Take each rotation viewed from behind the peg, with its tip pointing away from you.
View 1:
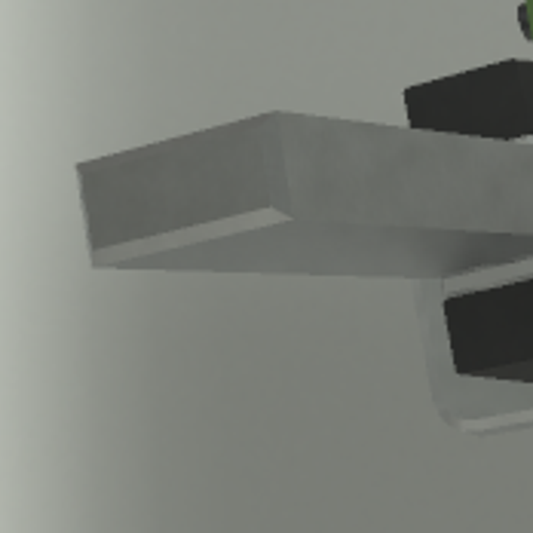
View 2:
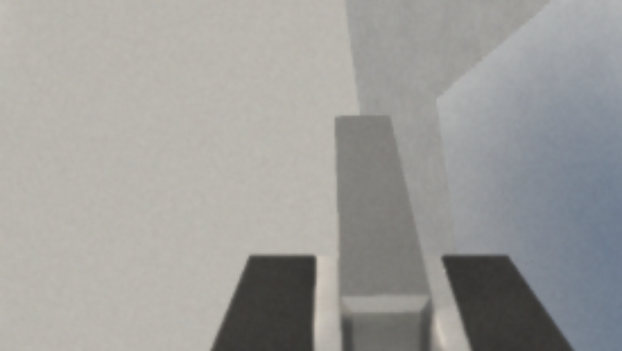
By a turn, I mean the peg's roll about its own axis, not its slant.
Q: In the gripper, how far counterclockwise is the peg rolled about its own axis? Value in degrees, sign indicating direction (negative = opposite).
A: 1
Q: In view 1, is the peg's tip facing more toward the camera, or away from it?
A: toward
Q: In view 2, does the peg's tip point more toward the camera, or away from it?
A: away
